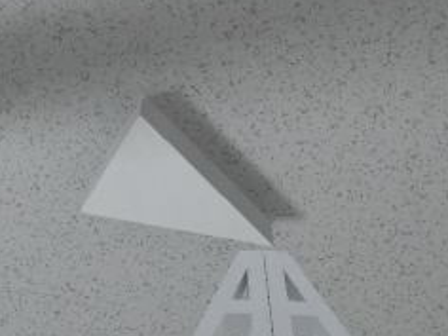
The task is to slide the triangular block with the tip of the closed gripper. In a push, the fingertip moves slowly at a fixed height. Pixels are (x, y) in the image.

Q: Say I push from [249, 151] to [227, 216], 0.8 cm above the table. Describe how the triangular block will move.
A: It slides, and turns clockwise by about 25° (seen from above).
